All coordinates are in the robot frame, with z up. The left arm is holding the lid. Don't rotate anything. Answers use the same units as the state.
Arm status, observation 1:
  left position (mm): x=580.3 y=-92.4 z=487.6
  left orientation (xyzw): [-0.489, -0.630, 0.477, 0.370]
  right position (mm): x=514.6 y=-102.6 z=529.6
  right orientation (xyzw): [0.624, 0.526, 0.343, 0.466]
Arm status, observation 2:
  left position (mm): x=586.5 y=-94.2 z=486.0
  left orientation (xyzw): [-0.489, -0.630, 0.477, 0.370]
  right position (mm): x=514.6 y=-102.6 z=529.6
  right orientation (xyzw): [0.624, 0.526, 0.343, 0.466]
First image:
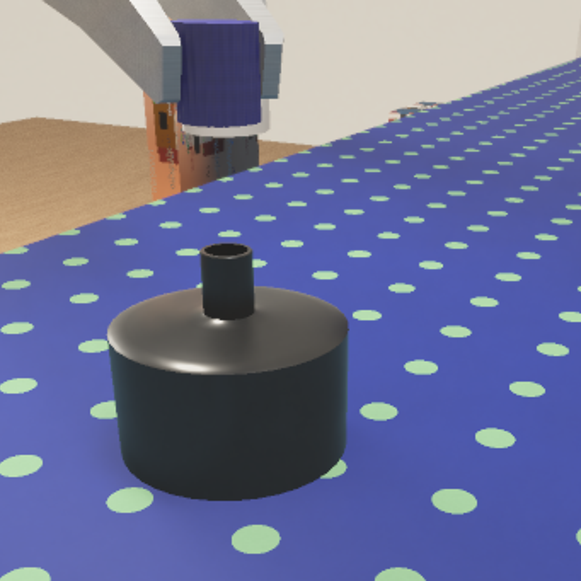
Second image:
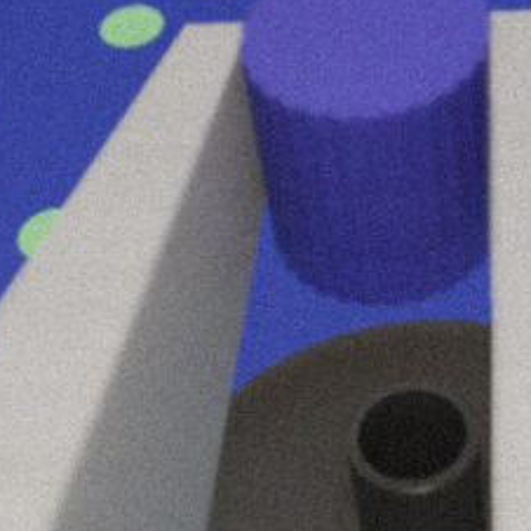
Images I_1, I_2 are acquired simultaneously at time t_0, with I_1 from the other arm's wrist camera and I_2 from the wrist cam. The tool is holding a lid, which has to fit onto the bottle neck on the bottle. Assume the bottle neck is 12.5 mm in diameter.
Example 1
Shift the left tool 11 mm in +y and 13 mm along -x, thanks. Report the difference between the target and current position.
x=-13.0 y=11.0 z=0.0
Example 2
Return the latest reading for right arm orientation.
[0.624, 0.526, 0.343, 0.466]
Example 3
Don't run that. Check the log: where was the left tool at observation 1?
x=580.3 y=-92.4 z=487.6
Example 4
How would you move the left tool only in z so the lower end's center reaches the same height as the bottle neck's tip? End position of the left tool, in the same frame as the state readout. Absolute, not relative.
x=586.5 y=-94.2 z=456.9
